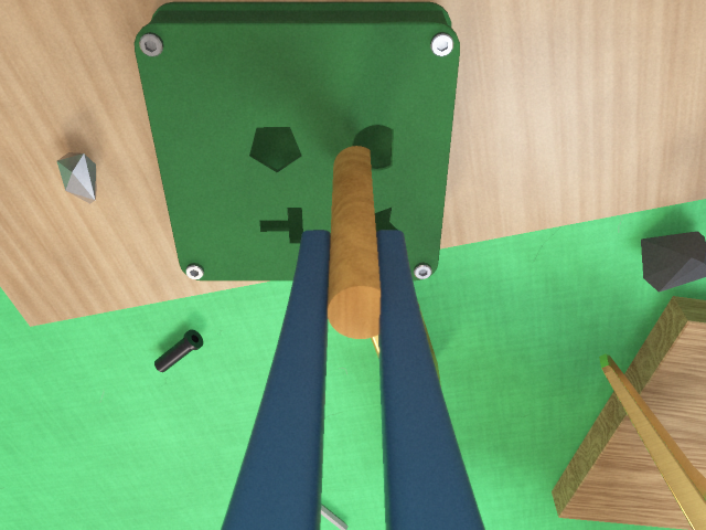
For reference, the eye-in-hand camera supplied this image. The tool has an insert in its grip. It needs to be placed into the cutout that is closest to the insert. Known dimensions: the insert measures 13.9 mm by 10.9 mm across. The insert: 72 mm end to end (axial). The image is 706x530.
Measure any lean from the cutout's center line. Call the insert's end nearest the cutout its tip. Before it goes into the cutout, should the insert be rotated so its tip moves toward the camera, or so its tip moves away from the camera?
It should be rotated so its tip moves toward the camera.
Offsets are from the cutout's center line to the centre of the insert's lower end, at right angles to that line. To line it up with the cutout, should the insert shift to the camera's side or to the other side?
the camera's side
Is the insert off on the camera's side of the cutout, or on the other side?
the other side
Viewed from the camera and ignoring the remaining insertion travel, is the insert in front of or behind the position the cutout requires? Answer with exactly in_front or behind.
behind
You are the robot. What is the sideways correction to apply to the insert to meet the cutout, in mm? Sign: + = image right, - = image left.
+7 mm
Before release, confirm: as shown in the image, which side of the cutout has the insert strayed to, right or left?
Left
